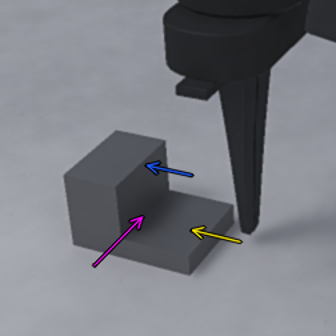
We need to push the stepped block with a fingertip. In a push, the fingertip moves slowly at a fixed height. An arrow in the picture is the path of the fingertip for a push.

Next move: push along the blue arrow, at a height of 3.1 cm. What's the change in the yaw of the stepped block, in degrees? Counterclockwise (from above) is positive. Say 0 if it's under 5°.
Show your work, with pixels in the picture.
The push goes from [191, 175] to [147, 165].
In the picture, it goes mostly left.
The center of mass is at [135, 202]. Projected to the push's height, it's at [133, 185].
The push's line passes above the center of mass.
Pushing left, above the center of mass, turns it counterclockwise.
Answer: 17
